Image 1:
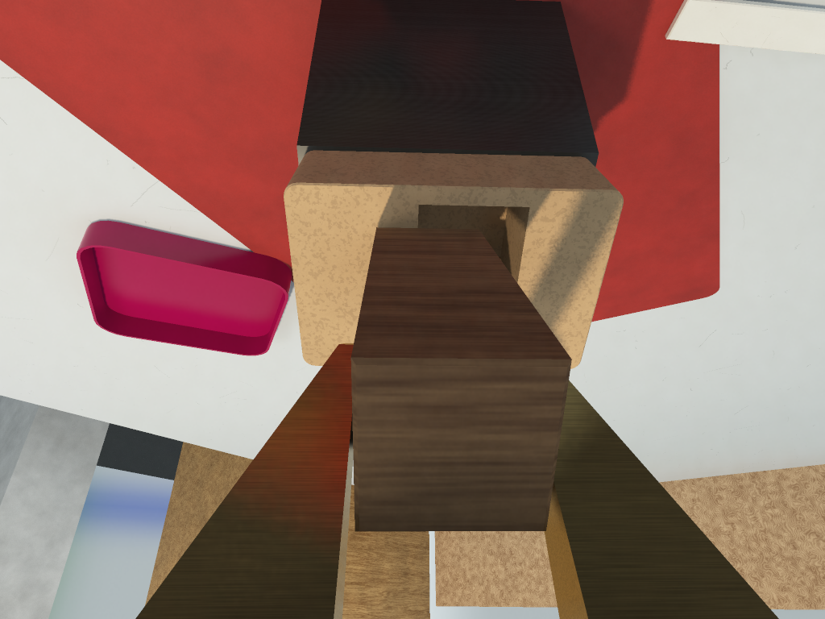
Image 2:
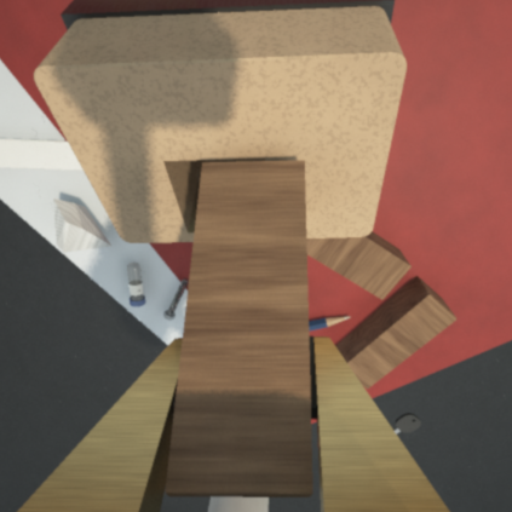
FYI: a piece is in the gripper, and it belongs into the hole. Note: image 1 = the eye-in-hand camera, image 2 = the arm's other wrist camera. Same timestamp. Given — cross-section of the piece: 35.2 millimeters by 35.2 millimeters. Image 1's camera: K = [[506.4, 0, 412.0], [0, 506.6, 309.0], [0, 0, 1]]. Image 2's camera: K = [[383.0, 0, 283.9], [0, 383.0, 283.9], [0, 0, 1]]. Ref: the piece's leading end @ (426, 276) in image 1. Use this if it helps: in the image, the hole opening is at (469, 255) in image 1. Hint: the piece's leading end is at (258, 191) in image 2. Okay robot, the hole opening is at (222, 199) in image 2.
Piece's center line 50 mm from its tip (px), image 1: (435, 332)
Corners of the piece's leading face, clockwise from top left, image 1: (379, 229), (475, 231), (469, 320), (379, 319)
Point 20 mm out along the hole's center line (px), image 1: (475, 284)
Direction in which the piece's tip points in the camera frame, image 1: [-0.03, -0.36, 0.93]
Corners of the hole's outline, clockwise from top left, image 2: (163, 161), (265, 157), (271, 230), (187, 232)
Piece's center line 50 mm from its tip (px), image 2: (253, 314)
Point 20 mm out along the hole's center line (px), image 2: (217, 234)
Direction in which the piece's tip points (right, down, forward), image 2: [0.00, -0.91, 0.40]
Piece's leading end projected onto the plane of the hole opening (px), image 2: (258, 184)
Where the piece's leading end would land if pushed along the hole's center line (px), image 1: (425, 271)
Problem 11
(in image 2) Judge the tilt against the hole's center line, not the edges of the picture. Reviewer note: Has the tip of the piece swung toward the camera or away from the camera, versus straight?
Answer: The tip has swung 12.6° toward the camera.
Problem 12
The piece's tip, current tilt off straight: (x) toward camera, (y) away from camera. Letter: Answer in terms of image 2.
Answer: x
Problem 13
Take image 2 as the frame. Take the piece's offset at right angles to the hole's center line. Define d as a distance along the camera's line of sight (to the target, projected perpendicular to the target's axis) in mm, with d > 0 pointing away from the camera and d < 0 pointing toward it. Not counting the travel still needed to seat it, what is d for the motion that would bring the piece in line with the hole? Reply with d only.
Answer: 10
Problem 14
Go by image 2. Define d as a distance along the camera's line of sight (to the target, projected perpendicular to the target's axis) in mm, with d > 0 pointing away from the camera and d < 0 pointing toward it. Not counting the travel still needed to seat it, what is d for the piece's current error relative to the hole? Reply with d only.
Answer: -10
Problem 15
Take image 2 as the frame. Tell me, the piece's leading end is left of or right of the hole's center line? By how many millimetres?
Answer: Right, 14 mm
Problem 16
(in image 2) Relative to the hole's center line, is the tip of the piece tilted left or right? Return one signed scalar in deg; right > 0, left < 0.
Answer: -1.8
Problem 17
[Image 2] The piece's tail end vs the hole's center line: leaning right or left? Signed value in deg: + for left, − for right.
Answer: -1.8
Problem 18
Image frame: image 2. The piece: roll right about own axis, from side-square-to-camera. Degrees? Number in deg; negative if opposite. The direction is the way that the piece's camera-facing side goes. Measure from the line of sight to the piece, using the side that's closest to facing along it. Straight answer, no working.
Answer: -6.9
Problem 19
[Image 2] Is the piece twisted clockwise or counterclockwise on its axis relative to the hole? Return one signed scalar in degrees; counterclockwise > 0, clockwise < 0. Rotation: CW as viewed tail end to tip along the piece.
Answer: 0.0
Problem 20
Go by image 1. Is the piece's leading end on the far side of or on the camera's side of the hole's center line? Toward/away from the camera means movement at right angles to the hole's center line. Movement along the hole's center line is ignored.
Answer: Far side
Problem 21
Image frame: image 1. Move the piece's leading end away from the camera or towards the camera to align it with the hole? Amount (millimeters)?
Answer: Towards, 4 mm
